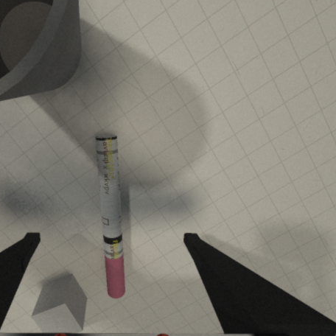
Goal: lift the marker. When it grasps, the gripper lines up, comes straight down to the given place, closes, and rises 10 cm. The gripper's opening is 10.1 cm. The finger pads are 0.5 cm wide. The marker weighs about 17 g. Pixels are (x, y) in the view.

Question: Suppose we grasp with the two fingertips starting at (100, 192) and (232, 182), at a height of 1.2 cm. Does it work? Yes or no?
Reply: No
